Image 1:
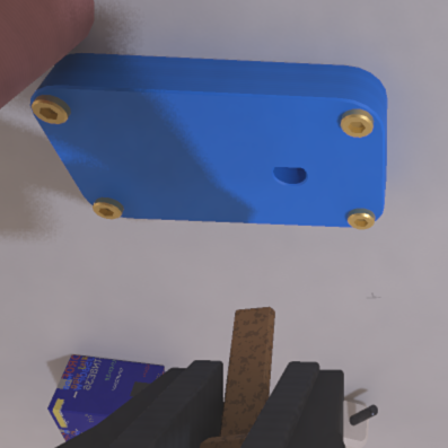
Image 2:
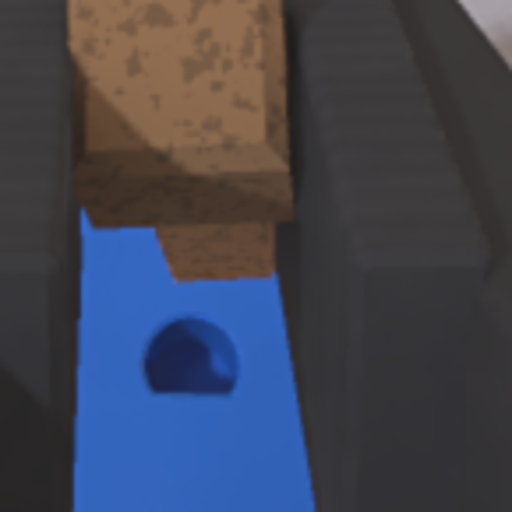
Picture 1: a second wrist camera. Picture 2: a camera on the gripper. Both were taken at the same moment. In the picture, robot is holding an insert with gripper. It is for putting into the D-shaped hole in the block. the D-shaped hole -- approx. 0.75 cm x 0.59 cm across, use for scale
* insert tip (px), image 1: [255, 313]
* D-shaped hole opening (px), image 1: [289, 174]
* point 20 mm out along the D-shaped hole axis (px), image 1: [272, 250]
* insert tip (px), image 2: [222, 247]
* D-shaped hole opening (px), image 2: [192, 364]
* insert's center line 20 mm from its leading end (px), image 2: [196, 147]
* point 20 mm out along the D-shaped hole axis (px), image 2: [203, 306]
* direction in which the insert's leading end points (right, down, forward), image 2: [0.10, 0.48, 0.87]
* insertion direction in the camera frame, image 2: [-0.02, 0.47, 0.88]
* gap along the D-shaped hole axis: 33 mm
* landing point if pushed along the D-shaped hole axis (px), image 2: [200, 356]
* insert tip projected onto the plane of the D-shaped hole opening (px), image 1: [287, 176]

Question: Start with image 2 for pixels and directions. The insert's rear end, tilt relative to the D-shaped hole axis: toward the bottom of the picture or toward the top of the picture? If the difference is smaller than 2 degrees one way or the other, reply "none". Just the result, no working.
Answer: none

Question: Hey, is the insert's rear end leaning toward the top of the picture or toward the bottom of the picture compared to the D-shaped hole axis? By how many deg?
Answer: 0 degrees

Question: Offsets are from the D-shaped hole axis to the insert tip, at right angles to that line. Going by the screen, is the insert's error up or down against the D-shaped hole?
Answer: The error is up on the screen.

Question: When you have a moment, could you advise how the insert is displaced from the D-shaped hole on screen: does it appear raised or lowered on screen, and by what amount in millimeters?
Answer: Raised, 1 mm

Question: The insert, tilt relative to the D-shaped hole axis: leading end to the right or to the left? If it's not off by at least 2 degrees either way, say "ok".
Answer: right

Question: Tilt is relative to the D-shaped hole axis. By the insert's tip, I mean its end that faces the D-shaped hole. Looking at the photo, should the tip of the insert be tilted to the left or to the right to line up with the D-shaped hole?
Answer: To the left.
